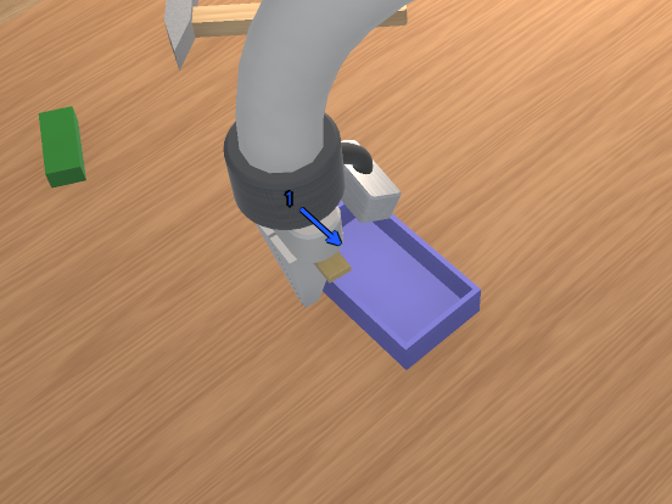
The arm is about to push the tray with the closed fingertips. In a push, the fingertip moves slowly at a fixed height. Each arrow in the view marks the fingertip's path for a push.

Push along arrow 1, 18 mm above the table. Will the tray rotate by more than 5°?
No.
